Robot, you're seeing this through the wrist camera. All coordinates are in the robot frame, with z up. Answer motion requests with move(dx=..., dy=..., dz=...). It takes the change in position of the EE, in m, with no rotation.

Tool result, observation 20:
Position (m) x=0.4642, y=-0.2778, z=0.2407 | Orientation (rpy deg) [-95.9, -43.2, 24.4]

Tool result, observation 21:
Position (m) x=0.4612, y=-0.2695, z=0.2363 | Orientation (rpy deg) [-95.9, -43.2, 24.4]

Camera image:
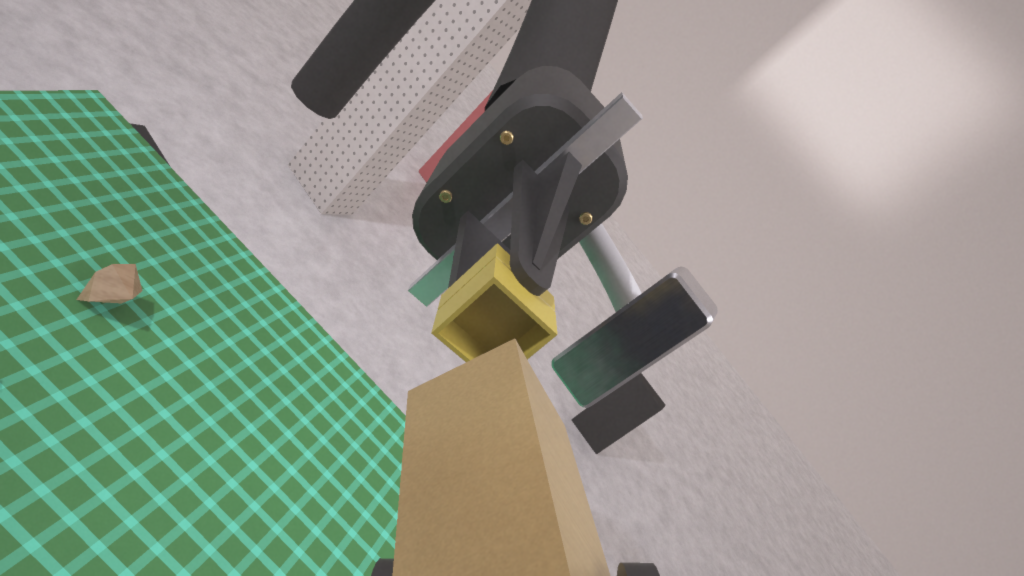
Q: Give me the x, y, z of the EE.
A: x=0.4612, y=-0.2695, z=0.2363

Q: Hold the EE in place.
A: move(dx=0.0000, dy=0.0000, dz=0.0000)

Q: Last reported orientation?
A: [-95.9, -43.2, 24.4]

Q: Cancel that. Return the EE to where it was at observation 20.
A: move(dx=0.0030, dy=-0.0083, dz=0.0044)
